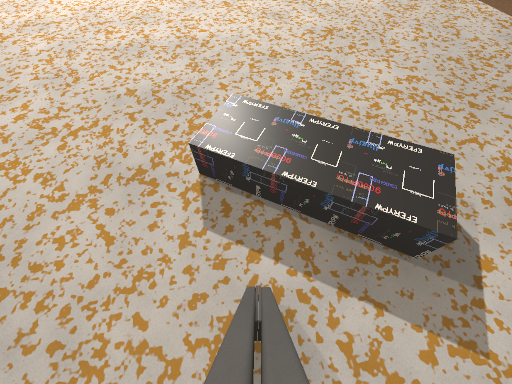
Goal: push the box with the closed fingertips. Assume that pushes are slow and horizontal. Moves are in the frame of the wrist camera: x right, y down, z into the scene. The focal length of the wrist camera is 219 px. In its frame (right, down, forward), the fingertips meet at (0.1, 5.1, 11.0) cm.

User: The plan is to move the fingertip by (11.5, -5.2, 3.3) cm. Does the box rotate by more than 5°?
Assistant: Yes

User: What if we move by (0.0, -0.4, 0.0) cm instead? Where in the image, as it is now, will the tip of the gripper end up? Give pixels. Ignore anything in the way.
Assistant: (257, 286)
